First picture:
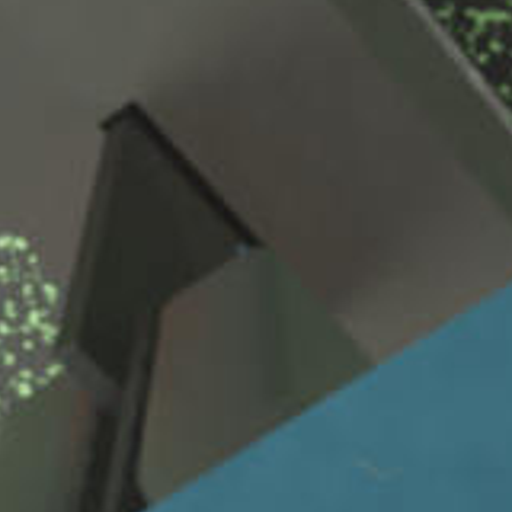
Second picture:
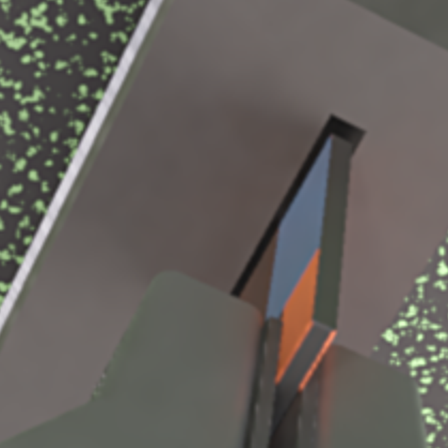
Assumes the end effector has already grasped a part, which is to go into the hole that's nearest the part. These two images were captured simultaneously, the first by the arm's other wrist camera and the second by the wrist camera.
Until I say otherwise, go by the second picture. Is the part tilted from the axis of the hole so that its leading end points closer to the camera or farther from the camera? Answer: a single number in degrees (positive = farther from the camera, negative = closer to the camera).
0
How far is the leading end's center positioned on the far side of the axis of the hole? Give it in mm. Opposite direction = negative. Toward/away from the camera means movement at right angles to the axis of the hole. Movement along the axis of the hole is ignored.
+0.3
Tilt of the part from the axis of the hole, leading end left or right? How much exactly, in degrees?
0°
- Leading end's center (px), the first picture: (217, 234)
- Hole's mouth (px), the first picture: (221, 230)
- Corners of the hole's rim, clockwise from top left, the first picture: (96, 125), (133, 98), (339, 329), (303, 352)
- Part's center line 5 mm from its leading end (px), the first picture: (213, 266)
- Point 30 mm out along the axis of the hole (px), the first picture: (191, 451)
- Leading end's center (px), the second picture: (283, 241)
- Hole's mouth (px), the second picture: (286, 232)
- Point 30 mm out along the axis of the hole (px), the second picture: (260, 416)
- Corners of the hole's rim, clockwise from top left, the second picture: (330, 113), (367, 131), (245, 342), (210, 327)
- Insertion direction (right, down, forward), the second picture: [-0.01, -0.52, 0.85]
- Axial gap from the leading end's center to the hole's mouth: 1.2 mm
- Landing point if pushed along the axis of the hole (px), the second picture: (284, 235)
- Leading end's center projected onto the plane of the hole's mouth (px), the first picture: (218, 226)
